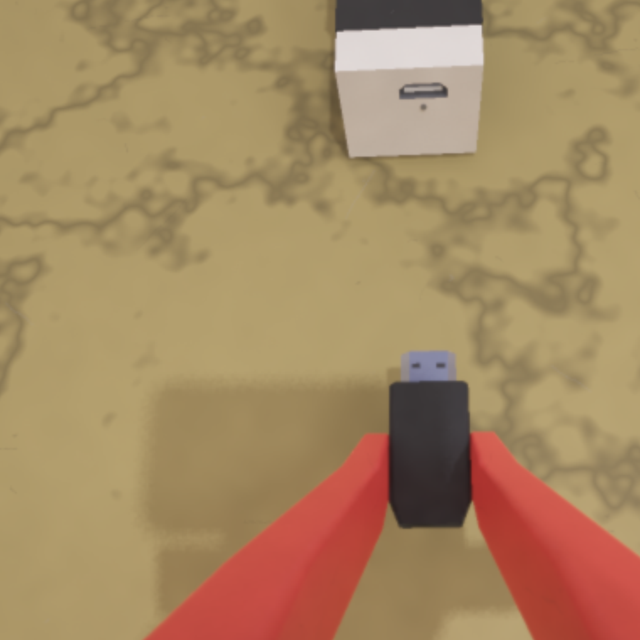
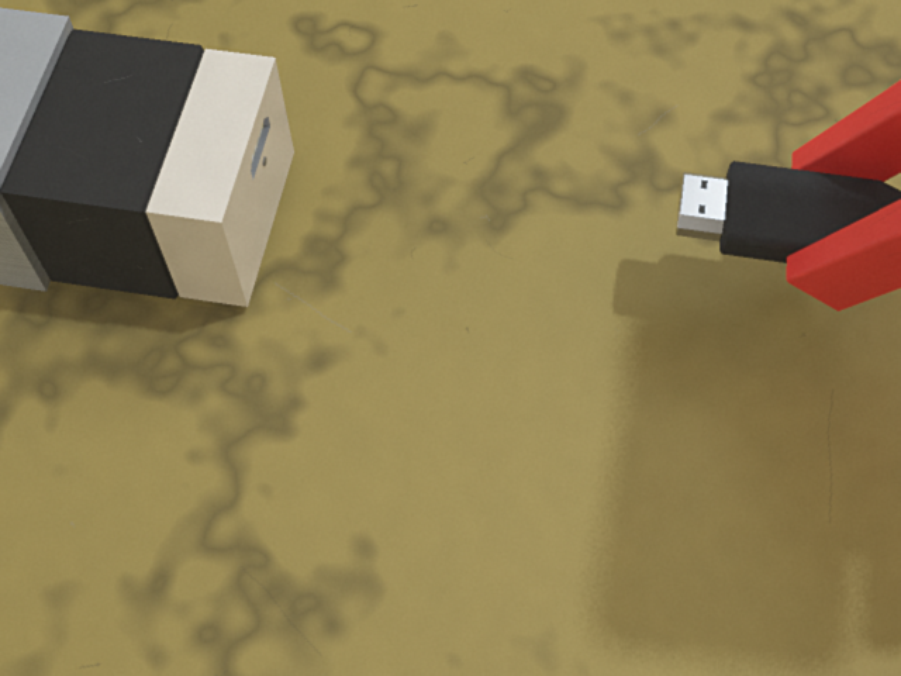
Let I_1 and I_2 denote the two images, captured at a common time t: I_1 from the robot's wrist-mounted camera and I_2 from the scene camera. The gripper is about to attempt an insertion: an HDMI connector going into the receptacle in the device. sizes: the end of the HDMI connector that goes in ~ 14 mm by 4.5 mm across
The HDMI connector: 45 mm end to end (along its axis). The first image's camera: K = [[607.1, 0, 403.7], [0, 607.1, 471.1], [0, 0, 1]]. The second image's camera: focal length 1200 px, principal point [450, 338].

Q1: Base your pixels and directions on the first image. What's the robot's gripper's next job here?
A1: It's lined up and straight, so guide it straight in.
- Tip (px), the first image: [428, 354]
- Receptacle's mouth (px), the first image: [423, 91]
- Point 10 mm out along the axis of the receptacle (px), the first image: [423, 117]
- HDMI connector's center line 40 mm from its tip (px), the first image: [430, 505]
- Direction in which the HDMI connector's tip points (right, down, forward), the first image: [0.00, -0.96, 0.29]
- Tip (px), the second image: [679, 200]
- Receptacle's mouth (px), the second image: [260, 145]
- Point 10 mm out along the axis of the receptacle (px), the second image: [306, 151]
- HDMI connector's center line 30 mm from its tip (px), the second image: [830, 221]
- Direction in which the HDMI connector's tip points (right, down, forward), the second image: [-0.98, -0.15, 0.10]
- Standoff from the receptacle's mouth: 87.3 mm
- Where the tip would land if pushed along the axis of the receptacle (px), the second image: [260, 144]
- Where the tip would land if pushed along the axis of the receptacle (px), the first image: [423, 91]

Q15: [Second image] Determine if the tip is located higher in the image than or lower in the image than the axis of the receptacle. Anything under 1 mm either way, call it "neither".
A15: neither
